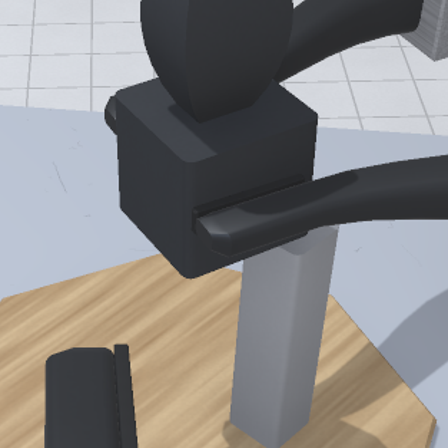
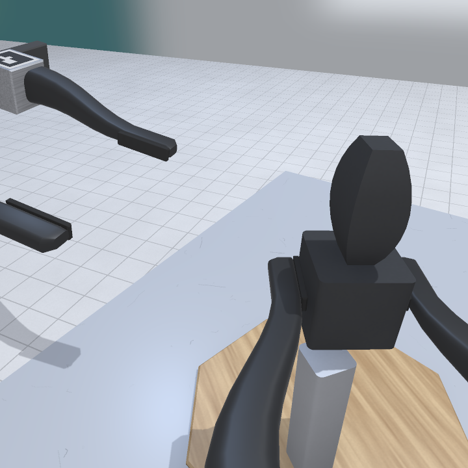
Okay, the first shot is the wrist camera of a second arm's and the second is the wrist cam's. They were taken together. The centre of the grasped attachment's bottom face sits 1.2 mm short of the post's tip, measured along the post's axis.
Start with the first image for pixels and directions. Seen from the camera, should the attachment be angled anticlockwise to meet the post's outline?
Yes
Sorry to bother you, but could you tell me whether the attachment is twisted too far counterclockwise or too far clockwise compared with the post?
Clockwise
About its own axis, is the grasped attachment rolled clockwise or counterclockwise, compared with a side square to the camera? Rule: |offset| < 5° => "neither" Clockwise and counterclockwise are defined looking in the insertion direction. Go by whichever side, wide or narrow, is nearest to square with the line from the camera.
counterclockwise
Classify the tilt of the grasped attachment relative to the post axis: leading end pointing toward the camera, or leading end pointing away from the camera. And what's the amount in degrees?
toward, 1°
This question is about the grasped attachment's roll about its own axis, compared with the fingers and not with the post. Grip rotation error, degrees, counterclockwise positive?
+3°
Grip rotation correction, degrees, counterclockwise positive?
-3°
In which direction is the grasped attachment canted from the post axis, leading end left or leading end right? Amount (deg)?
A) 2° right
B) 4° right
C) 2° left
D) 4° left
A
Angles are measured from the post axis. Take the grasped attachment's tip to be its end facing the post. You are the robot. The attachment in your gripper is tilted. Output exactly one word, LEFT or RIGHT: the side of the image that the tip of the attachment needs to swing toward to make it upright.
LEFT
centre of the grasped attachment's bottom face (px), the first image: (211, 219)
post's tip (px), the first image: (292, 225)
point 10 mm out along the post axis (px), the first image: (298, 177)
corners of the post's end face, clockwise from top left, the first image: (242, 226), (286, 194), (343, 224), (298, 257)
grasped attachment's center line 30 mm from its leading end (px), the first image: (214, 63)
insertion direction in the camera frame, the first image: [0.04, 0.74, 0.67]
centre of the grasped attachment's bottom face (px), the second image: (340, 319)
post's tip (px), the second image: (327, 355)
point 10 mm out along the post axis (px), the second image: (332, 328)
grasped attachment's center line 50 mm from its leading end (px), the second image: (377, 155)
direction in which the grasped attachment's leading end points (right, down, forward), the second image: [-0.04, 0.85, 0.53]
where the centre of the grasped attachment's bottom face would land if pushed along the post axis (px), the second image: (339, 322)
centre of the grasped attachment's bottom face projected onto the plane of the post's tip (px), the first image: (211, 225)
